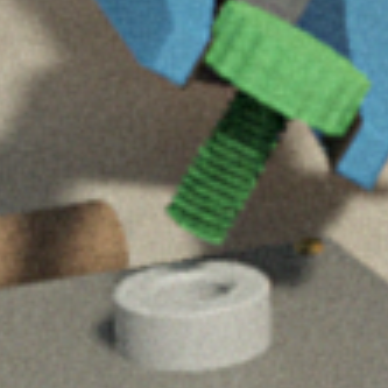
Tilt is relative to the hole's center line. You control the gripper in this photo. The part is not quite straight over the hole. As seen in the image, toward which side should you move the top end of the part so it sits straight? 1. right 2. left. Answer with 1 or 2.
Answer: 2
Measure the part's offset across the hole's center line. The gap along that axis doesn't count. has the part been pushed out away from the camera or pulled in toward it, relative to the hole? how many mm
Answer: pushed out away from the camera, 5.3 mm
